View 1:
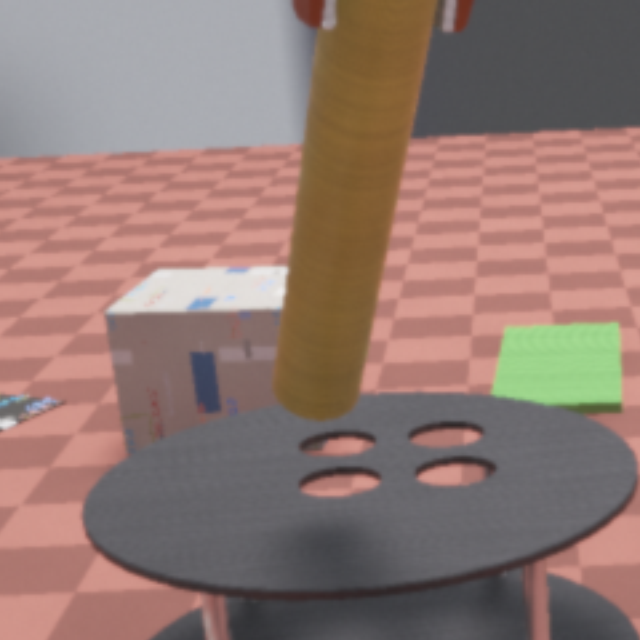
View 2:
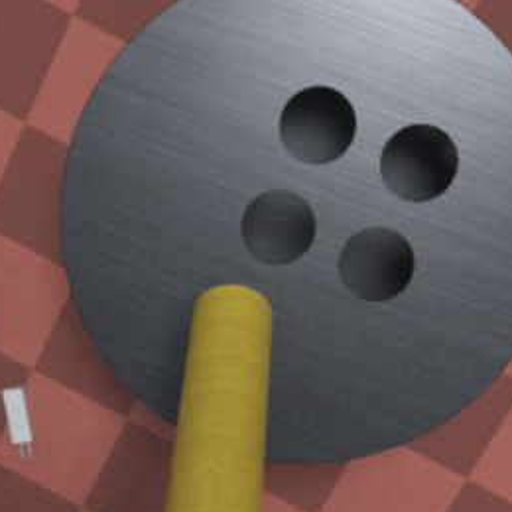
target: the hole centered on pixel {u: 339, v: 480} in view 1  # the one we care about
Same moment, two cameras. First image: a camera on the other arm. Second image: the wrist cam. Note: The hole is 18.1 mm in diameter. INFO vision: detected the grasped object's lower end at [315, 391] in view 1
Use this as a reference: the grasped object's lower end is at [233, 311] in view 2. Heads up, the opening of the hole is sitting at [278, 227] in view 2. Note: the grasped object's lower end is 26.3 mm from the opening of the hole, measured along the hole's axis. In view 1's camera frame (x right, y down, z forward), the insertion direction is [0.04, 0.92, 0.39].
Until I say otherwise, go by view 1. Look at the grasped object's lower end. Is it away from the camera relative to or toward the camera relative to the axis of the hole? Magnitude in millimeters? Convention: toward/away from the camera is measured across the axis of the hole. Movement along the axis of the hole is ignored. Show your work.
Tip at [315, 391], hole at [339, 480]
Gap along the axis ≈ 26.3 mm
Pushed straight in, it lands at [328, 513]
Its miss has a component of 31.2 px toward the camera
Scale that way ≈ 1.68 px/mm
Offset = 31.2 / 1.68 = 18.6 mm
Answer: 18.6 mm toward

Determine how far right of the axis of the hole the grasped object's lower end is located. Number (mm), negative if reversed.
-3.1

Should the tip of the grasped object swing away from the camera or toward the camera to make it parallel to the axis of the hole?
Toward

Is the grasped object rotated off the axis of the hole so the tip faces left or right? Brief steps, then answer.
Tip at [315, 391]
50 mm back along its center line: [345, 203]
If it were straight, that would be at [288, 136]
The difference has a component of 49.2 px right
At about 5.57 px/mm, that's 49.2 / 5.57 = 8.8 mm
Its tail end leans asin(8.8 / 50) = 10° that way, so its tip points left
Answer: Left
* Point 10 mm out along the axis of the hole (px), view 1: [335, 437]
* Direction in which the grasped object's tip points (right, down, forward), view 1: [-0.23, 0.59, 0.78]
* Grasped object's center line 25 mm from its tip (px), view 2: [224, 394]
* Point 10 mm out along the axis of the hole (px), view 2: [277, 230]
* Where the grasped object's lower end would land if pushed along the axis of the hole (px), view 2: [240, 295]

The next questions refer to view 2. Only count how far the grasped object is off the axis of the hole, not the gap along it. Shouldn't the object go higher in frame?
Yes

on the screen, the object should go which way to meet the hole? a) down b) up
b
